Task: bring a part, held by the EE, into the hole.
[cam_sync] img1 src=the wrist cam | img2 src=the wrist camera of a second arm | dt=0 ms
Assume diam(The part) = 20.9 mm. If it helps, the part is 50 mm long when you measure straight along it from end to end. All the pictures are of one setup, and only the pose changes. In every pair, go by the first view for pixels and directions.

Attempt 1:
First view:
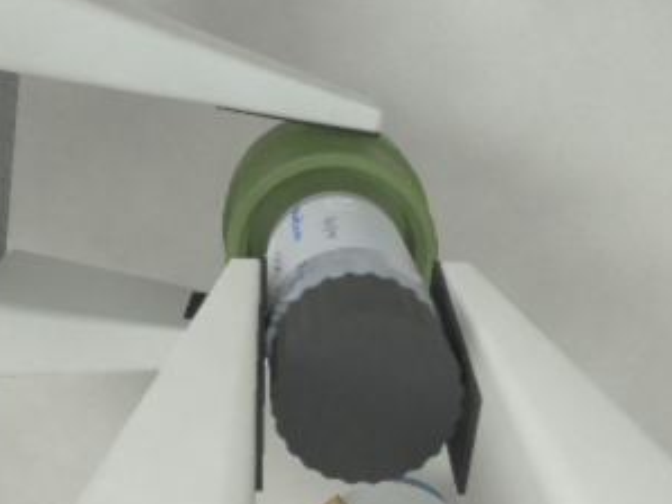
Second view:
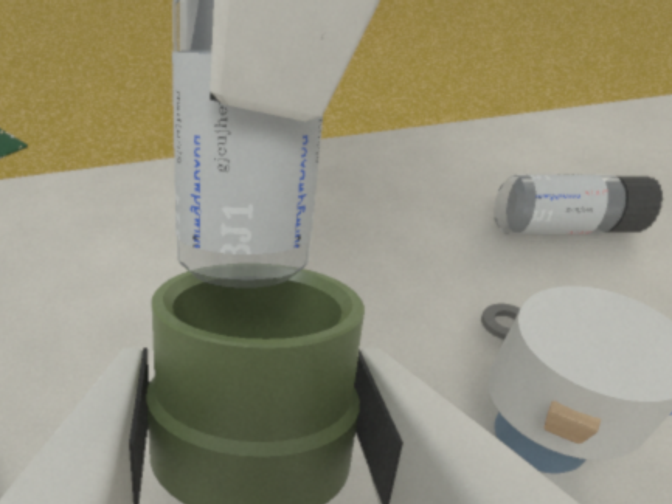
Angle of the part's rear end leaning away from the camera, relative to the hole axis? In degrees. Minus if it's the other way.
0

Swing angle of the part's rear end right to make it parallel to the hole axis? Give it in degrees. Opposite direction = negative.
0

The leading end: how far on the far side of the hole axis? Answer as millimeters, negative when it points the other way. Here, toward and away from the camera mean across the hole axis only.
-2.7

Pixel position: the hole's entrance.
[331, 260]

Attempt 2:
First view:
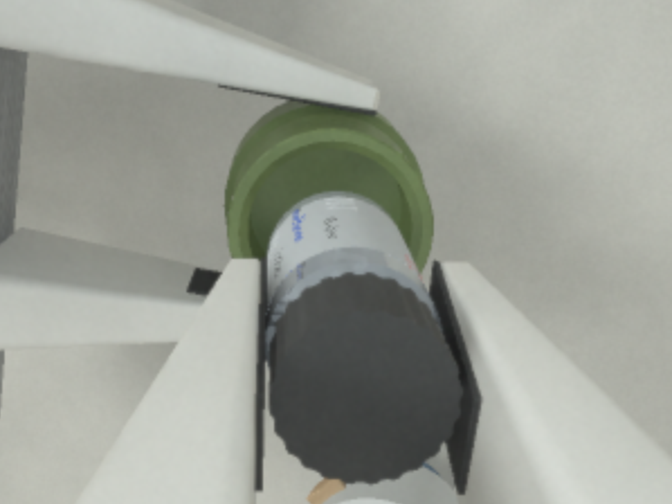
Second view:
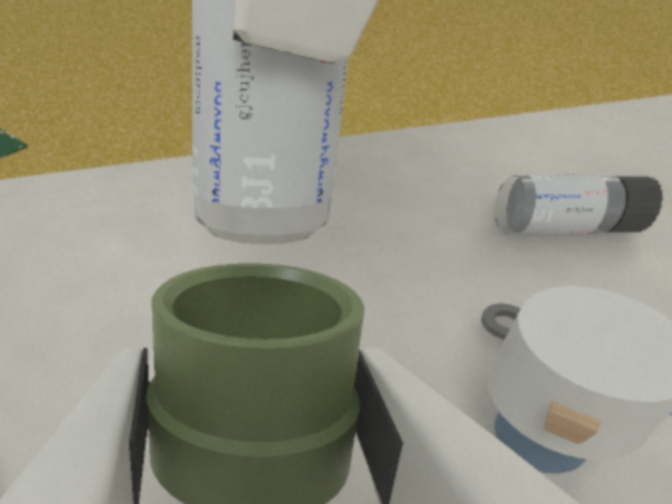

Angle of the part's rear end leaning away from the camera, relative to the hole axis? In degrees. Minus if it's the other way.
0

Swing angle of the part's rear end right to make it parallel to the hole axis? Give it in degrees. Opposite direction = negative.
0

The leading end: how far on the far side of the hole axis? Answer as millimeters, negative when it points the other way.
0.0

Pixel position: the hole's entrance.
[330, 233]

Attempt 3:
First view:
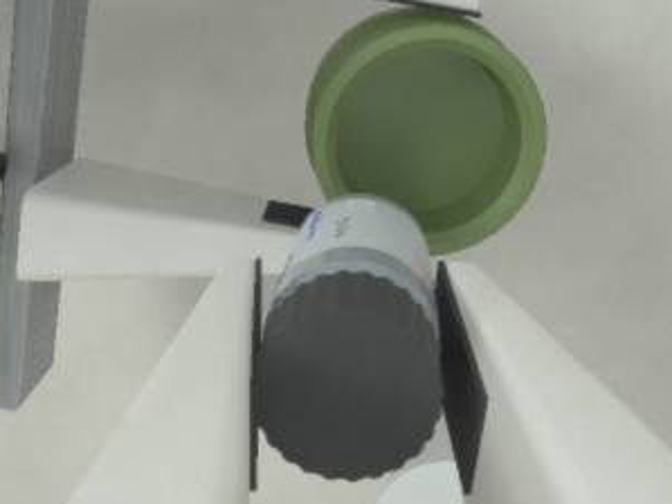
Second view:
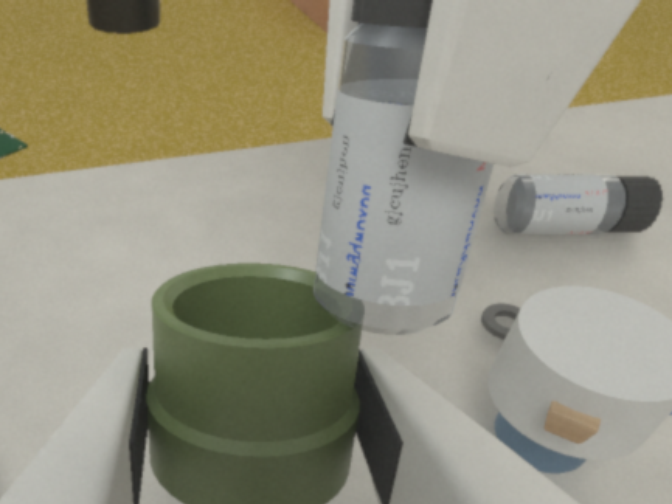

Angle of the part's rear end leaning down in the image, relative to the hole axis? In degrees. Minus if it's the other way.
0

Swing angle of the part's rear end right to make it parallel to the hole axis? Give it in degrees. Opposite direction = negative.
4

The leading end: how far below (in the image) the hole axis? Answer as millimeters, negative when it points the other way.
17.1

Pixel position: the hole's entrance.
[429, 146]

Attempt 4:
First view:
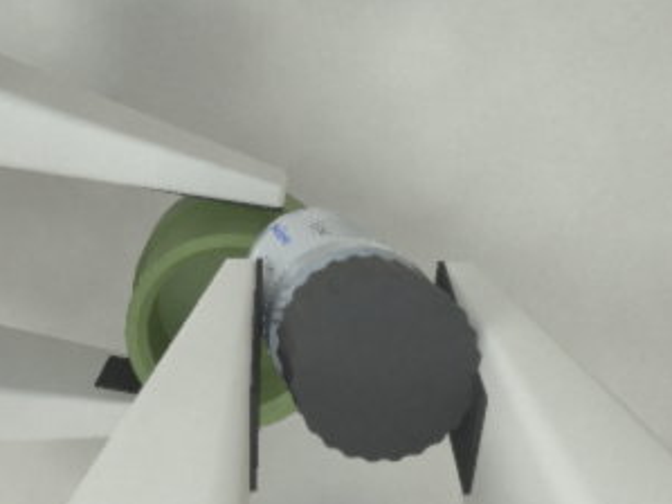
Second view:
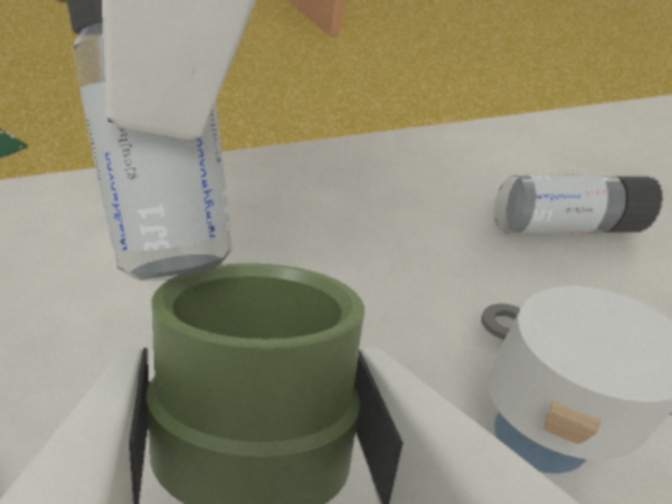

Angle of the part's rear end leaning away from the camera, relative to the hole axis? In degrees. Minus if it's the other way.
-7

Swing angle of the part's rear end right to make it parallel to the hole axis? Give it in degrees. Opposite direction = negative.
-7

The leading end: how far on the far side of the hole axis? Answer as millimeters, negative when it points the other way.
-11.9

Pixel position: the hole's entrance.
[231, 337]
